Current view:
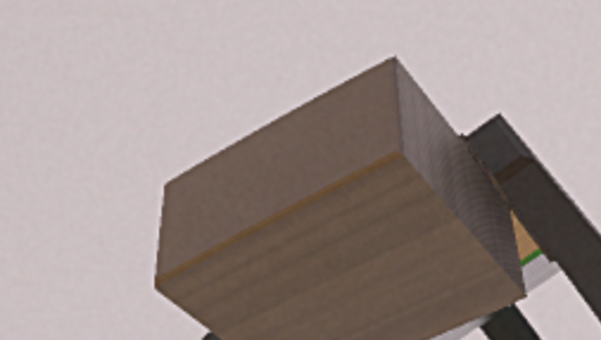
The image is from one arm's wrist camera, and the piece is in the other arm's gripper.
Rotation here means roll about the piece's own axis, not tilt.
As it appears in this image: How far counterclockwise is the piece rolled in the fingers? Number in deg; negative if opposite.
-17
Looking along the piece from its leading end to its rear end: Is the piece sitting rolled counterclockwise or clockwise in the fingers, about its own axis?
Clockwise
